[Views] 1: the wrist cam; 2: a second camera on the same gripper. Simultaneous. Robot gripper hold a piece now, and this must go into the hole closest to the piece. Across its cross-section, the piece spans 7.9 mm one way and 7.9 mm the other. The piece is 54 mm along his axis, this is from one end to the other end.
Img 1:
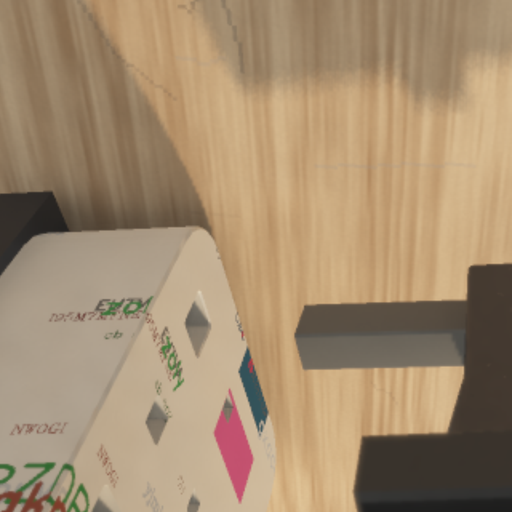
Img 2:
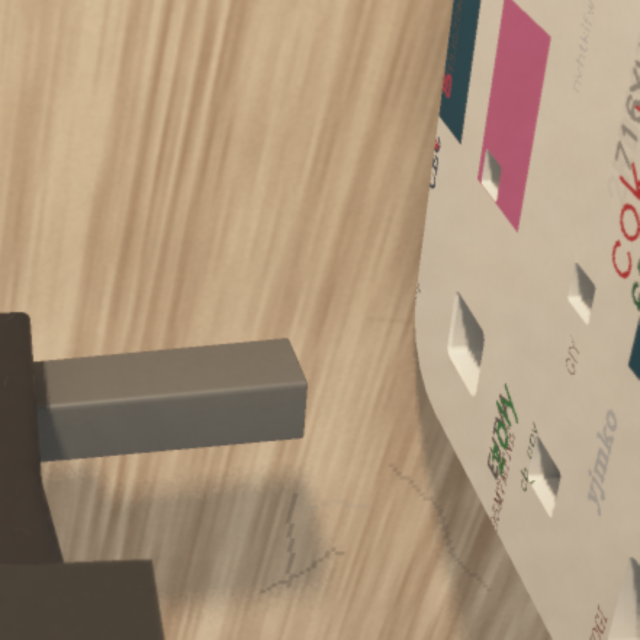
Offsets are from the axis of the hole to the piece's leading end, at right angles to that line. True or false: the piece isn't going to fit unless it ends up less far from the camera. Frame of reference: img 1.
False

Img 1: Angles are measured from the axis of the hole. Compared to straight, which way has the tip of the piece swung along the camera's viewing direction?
Away from the camera

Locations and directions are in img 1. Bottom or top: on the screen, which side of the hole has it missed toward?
bottom

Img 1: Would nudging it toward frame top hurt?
No
